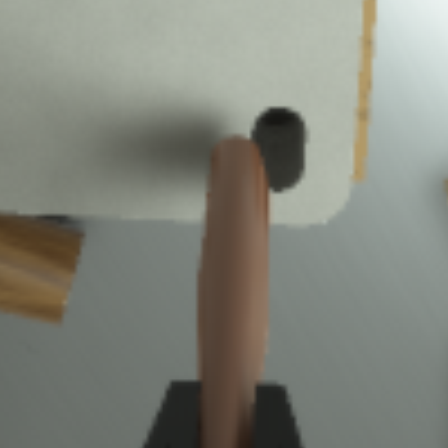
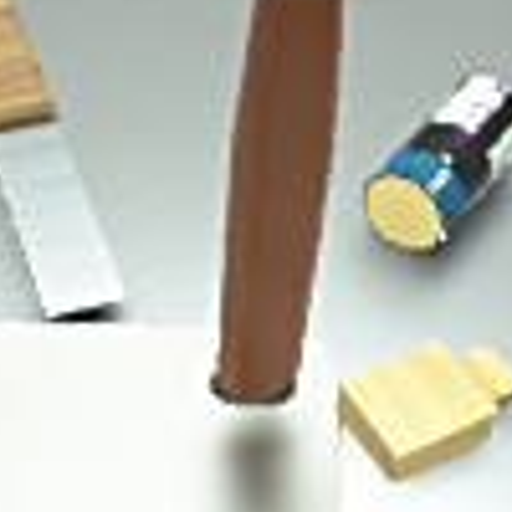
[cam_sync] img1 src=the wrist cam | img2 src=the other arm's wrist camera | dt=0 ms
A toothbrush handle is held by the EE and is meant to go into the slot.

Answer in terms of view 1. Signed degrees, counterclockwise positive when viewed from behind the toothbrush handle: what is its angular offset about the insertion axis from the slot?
+17

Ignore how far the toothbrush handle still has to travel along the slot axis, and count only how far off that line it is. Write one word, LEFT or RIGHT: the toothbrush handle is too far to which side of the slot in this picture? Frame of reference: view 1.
LEFT
